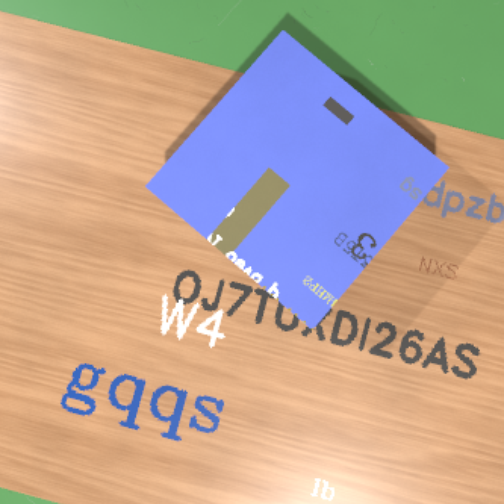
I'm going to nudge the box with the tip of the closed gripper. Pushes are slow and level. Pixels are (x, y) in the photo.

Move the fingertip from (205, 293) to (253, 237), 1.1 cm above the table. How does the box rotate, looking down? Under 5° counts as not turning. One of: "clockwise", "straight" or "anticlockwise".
straight
